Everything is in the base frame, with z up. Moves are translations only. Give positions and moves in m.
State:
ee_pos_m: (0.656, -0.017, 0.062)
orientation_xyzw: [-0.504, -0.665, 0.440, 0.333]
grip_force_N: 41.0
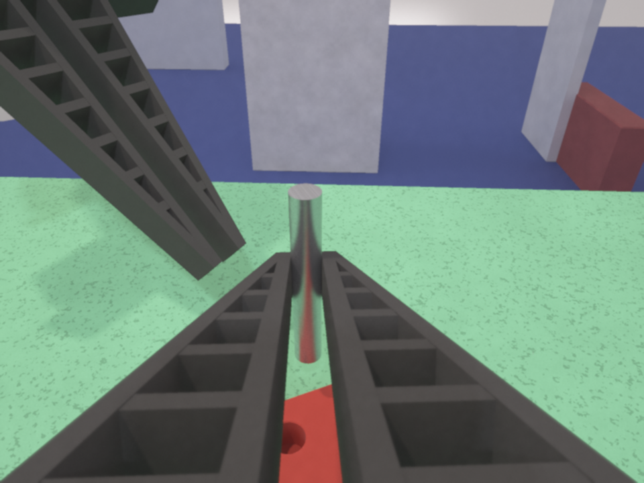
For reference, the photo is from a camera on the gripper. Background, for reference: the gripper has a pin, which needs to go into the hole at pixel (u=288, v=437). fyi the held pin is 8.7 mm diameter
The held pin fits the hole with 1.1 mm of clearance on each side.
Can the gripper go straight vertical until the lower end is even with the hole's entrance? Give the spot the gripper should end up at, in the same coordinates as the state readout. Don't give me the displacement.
(0.656, -0.017, 0.043)
